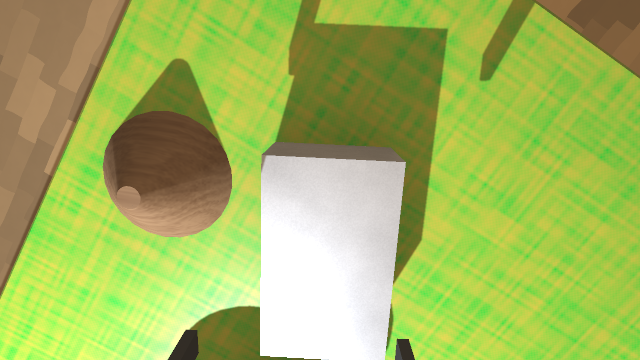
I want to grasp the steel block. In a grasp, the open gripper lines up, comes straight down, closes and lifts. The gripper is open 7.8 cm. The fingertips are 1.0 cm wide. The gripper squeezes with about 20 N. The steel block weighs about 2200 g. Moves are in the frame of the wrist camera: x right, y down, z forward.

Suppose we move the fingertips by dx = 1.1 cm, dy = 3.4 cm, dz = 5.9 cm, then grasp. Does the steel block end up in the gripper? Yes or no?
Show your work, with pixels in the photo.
Open fingertips: (254, 353) and (393, 359)
Their height above the table: 2.6 cm
Way in: clear.
Between the pads: nothing. They close 0.5 cm to the side of it.
Answer: No
